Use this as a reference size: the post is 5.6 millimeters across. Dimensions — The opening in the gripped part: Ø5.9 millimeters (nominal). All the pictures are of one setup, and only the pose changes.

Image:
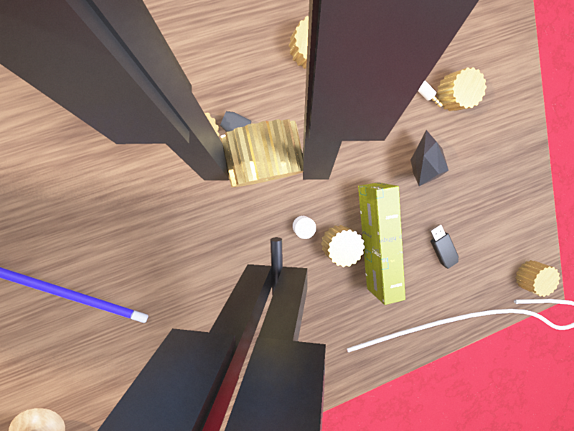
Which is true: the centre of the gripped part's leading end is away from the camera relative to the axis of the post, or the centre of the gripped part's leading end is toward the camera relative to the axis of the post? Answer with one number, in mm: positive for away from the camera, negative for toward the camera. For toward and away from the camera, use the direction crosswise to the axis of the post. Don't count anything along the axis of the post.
2

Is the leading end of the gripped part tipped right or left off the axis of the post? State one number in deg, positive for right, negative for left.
11

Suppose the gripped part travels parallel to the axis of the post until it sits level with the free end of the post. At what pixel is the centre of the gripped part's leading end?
[270, 238]

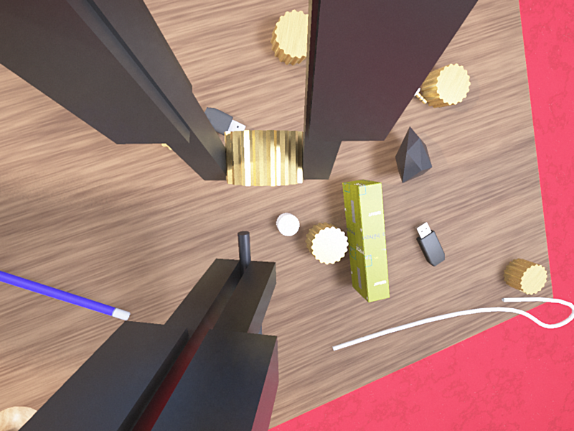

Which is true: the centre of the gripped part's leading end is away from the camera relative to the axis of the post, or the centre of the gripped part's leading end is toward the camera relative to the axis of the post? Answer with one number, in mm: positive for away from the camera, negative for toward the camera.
1

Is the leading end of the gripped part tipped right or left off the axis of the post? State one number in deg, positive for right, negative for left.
-1

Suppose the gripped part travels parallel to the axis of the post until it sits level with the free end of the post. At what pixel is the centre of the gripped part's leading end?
[267, 230]
